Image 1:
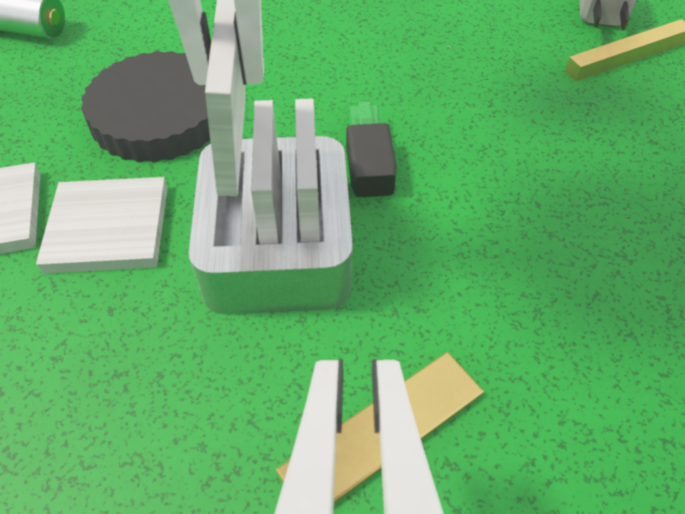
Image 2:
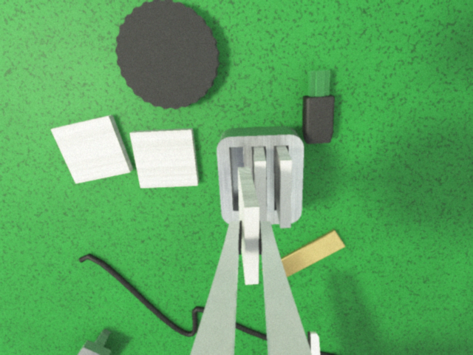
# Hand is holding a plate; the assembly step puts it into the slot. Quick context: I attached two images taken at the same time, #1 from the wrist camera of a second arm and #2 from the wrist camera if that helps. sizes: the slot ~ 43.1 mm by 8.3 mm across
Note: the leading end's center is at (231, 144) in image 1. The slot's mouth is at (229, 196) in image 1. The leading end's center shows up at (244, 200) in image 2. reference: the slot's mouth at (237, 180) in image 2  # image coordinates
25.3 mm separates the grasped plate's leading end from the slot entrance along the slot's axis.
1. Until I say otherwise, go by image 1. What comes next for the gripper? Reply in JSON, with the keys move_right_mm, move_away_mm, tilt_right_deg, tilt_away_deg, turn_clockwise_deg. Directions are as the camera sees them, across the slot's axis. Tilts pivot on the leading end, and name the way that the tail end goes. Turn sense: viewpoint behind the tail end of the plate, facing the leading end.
{"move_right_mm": -4.0, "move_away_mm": 2.4, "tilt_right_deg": -4, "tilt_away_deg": 5, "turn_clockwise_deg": -1}
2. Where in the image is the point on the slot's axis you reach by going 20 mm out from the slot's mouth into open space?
(220, 153)
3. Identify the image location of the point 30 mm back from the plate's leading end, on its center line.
(226, 67)
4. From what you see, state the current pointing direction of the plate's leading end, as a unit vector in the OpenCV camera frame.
[-0.10, 0.54, 0.84]
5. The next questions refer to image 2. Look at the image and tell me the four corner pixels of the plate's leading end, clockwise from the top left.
(238, 167), (249, 166), (249, 231), (239, 231)
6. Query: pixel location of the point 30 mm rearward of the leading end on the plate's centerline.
(249, 234)
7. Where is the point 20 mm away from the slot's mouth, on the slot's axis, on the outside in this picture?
(236, 194)
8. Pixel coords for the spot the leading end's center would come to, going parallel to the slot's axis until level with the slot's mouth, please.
(244, 182)
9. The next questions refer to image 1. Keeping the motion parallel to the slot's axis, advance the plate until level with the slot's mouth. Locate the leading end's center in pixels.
(242, 199)
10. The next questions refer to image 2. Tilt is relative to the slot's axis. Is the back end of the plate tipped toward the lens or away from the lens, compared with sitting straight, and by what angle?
Away from the lens, 4°
